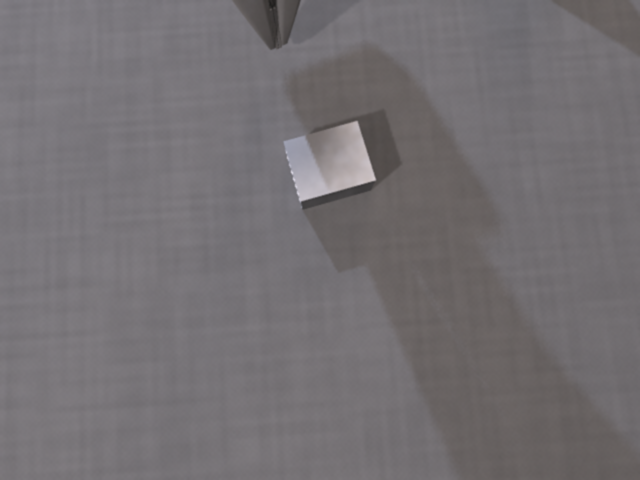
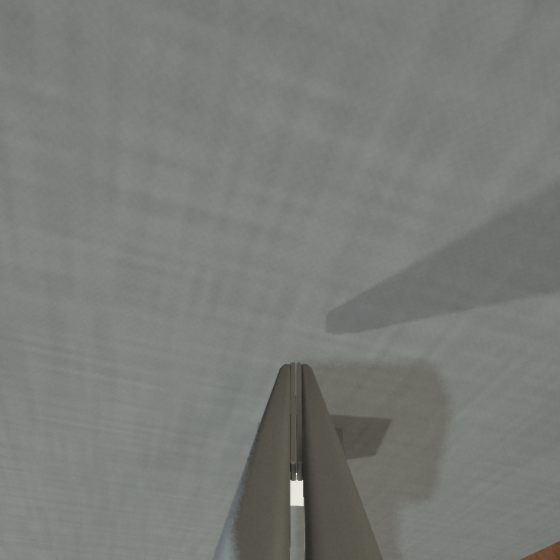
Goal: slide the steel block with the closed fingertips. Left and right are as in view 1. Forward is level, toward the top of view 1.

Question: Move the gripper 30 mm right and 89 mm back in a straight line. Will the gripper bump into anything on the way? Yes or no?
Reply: Yes
